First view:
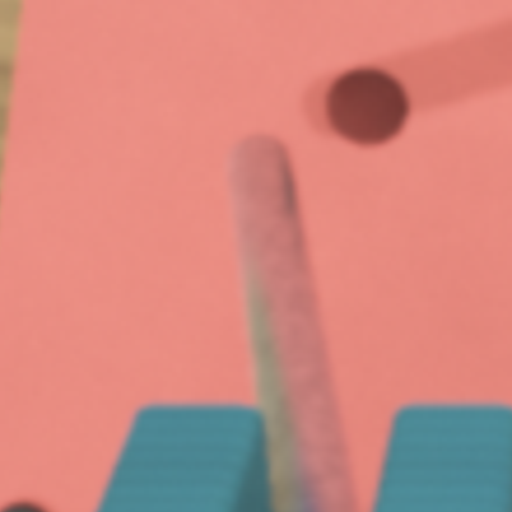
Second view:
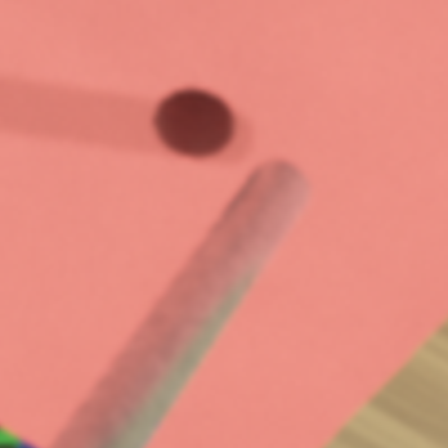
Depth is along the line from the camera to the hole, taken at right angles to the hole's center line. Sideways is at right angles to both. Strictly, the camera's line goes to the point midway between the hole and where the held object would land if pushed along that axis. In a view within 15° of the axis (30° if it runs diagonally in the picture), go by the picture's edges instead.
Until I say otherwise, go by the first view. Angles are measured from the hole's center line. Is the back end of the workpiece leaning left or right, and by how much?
Right, 14°
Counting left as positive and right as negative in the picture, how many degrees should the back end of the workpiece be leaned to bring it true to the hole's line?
14°
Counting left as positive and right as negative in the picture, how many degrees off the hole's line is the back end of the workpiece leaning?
-14°
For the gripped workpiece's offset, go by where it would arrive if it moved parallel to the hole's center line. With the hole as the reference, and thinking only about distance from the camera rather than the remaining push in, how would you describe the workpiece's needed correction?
Closer to the camera
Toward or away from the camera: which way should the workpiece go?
Toward the camera
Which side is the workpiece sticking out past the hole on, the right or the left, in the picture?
left
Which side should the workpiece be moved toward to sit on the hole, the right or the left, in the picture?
right
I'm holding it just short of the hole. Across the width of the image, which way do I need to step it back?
To the right.
